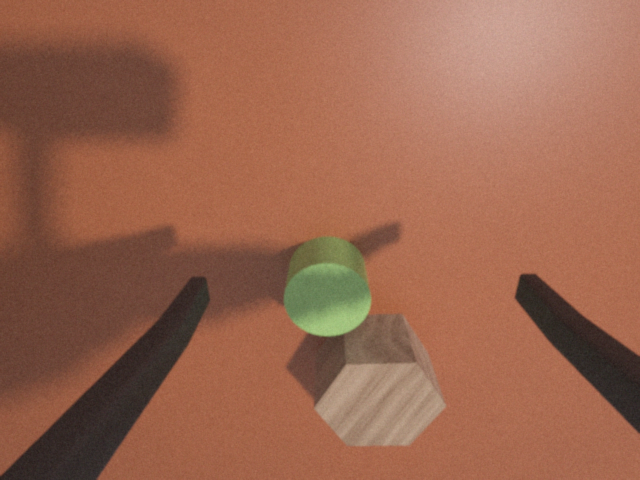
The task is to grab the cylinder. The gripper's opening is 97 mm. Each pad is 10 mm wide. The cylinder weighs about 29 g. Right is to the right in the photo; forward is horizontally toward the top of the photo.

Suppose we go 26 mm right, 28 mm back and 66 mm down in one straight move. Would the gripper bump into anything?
Yes
